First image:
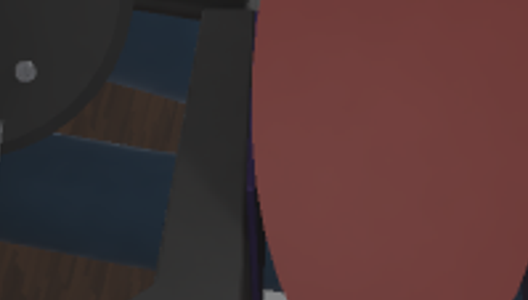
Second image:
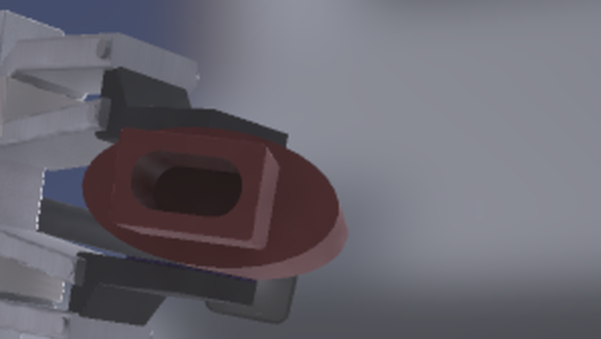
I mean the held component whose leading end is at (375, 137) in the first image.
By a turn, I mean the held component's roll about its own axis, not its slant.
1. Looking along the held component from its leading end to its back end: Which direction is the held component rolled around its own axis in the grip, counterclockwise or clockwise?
Counterclockwise
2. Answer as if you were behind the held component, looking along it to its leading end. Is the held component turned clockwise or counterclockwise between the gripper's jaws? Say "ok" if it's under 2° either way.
Clockwise
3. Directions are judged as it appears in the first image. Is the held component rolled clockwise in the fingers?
Yes
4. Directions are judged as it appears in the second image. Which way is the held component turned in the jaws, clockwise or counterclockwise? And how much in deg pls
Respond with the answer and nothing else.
Counterclockwise, 2.5°
